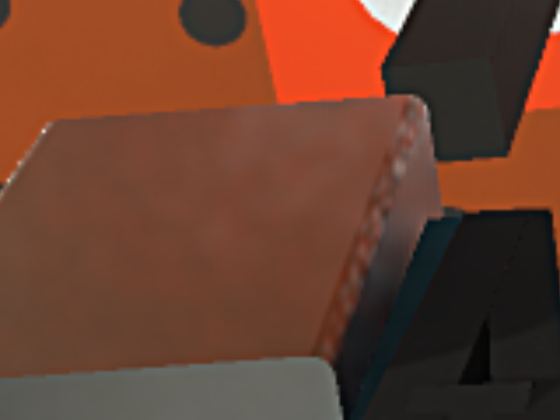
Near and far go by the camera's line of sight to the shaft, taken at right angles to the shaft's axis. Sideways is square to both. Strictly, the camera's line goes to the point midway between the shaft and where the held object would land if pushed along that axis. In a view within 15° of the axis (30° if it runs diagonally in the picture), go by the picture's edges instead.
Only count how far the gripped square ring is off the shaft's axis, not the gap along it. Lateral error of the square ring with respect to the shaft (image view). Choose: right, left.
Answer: Left
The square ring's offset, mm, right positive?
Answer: -5.5 mm
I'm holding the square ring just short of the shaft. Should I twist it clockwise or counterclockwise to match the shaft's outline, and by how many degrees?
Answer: Counterclockwise, 2 degrees.
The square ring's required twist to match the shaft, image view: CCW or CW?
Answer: CCW
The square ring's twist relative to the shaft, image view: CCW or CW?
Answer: CW
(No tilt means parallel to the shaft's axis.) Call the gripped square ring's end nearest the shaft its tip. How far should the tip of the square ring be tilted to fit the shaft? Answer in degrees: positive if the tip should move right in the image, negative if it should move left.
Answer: +3°
